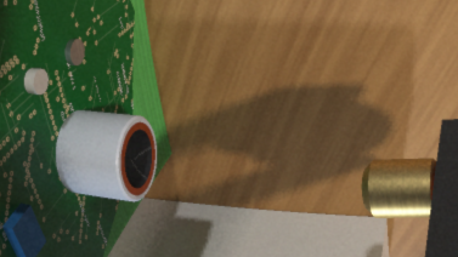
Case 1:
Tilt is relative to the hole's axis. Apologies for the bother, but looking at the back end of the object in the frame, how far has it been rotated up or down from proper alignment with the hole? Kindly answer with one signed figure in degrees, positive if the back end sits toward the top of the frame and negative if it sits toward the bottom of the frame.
+4°
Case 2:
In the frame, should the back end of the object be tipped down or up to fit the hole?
down
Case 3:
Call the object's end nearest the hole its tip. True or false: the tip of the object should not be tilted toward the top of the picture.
False
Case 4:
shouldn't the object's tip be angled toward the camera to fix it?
yes
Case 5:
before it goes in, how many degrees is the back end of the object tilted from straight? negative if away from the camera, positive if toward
+7°
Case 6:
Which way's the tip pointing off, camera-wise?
Away from the camera.
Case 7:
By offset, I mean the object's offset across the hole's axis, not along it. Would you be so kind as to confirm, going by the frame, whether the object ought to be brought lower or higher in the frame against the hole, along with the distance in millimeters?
Higher, 1.7 mm
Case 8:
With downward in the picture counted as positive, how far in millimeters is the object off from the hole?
+1.7 mm
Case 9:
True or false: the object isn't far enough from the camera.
False
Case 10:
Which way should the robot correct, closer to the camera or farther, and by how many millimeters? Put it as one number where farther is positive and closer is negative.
-2.9 mm
